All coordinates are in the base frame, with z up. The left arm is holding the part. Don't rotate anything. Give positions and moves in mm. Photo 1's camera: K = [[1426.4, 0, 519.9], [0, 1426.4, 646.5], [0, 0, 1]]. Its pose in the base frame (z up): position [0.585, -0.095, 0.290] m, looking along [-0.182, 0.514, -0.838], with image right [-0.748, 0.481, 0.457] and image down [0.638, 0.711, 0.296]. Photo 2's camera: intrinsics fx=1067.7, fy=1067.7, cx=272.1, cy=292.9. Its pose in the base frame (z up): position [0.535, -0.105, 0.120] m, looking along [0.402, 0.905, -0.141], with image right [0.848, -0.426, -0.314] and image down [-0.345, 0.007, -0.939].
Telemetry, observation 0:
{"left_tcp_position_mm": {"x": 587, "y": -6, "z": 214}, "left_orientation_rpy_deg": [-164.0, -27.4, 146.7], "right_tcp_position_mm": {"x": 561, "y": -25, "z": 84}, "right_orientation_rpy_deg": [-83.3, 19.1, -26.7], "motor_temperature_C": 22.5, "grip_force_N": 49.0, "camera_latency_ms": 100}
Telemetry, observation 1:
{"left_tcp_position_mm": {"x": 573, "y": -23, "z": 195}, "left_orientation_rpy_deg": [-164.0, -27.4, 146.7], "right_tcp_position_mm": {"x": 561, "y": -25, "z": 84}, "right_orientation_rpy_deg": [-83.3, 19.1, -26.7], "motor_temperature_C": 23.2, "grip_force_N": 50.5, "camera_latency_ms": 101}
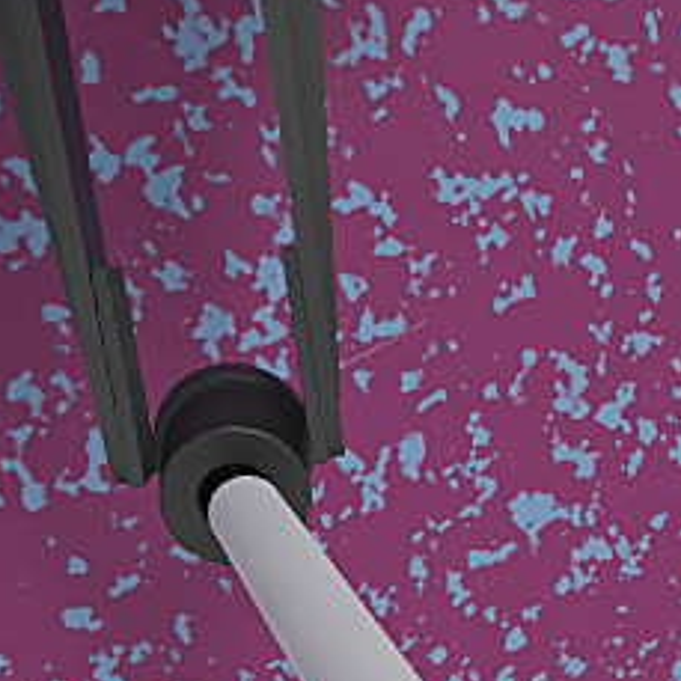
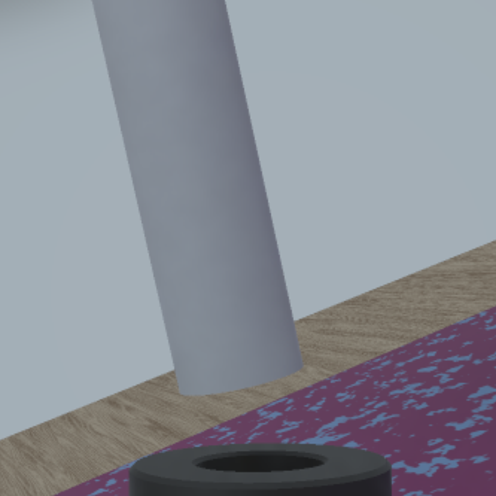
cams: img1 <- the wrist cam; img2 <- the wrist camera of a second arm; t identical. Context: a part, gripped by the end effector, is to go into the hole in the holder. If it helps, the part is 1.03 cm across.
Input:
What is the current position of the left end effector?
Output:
{"x": 573, "y": -23, "z": 195}
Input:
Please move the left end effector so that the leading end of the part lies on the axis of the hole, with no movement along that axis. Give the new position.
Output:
{"x": 575, "y": -23, "z": 194}
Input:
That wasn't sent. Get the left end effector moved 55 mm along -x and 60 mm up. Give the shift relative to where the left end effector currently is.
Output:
{"x": -55, "y": 0, "z": 60}
